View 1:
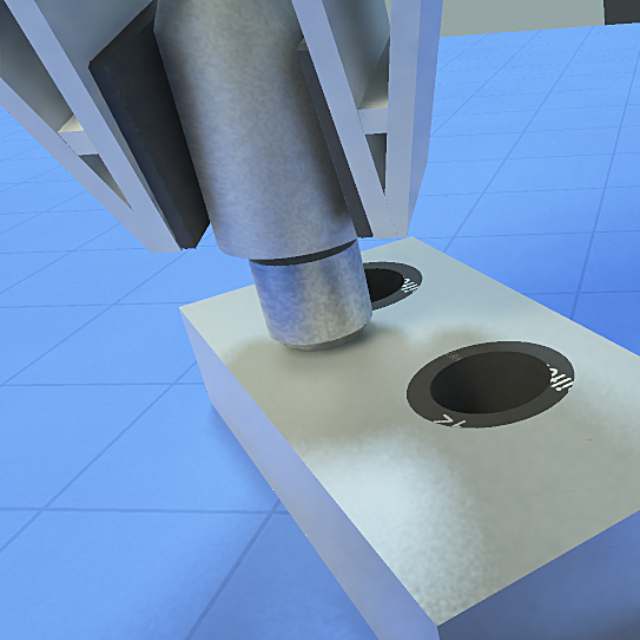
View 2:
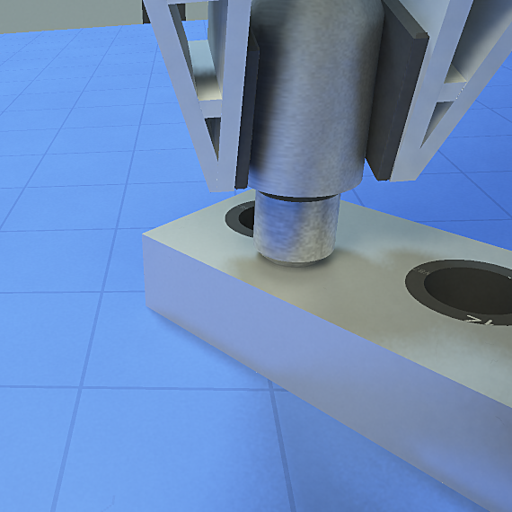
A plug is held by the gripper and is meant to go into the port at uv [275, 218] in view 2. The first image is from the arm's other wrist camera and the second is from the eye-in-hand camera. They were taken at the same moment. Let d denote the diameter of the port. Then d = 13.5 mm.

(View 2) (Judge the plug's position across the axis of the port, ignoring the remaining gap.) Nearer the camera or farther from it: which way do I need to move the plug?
Farther from it.

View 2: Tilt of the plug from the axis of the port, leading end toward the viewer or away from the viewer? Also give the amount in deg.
0°

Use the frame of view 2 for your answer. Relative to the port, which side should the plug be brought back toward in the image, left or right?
Left
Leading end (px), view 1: (324, 334)
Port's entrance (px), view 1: (357, 287)
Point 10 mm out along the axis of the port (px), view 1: (342, 220)
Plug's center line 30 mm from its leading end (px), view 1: (265, 91)
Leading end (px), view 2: (292, 254)
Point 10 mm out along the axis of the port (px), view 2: (278, 167)
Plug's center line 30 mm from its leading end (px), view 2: (307, 69)
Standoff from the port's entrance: 0.2 mm
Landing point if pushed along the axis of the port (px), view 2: (292, 255)
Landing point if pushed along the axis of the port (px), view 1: (324, 335)
